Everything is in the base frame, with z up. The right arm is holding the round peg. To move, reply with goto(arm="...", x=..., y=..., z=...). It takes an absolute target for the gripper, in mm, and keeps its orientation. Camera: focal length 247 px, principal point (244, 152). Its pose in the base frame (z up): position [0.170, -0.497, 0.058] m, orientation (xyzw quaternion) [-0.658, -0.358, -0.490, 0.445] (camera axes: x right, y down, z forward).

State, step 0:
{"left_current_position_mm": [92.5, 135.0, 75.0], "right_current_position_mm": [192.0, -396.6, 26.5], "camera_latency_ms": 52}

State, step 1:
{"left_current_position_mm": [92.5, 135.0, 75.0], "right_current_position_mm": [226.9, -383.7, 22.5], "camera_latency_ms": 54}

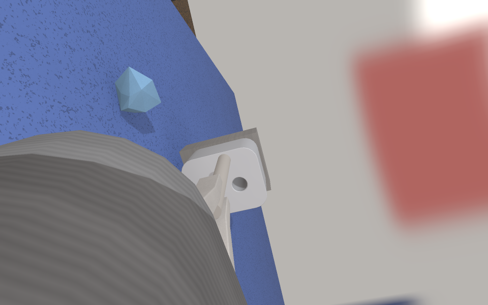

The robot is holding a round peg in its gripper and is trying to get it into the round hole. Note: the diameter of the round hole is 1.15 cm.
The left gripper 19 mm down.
goto(arm="left", x=92.5, y=135.0, z=56.0)
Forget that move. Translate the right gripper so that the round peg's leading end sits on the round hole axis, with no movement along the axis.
goto(arm="right", x=252.7, y=-385.5, z=25.1)
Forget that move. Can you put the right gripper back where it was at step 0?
goto(arm="right", x=192.0, y=-396.6, z=26.5)
